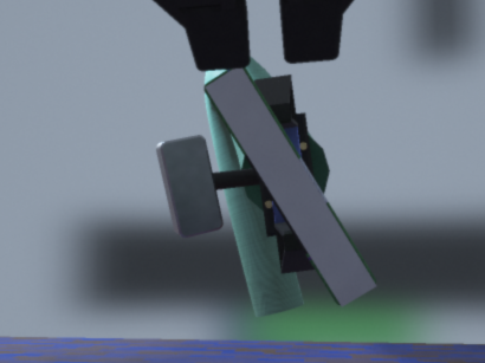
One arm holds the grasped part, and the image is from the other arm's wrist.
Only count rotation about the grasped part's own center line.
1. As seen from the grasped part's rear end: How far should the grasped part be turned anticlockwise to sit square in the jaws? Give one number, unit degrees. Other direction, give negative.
24

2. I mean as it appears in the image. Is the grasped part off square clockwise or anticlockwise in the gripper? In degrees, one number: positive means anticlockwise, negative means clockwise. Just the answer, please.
24

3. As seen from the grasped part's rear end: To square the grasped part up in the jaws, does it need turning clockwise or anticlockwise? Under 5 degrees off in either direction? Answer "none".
anticlockwise

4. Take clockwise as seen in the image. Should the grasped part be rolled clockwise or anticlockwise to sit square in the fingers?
clockwise
